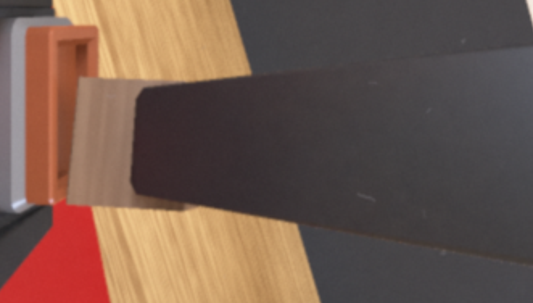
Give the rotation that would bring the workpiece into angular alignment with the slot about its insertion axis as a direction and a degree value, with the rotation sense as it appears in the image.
anticlockwise 12 deg
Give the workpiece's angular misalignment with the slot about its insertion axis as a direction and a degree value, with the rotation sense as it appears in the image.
clockwise 12 deg
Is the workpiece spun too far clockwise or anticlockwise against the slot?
clockwise
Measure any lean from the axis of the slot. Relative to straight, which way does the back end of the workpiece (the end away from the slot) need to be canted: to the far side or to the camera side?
Camera side
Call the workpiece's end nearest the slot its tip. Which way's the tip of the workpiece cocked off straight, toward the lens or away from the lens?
Toward
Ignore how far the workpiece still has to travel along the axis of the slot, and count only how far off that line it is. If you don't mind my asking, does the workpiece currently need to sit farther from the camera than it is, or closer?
closer
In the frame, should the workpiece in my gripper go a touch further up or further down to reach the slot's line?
up
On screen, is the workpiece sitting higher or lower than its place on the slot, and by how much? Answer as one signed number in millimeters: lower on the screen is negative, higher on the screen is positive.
-6 mm
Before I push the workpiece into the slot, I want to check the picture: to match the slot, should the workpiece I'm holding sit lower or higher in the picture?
higher
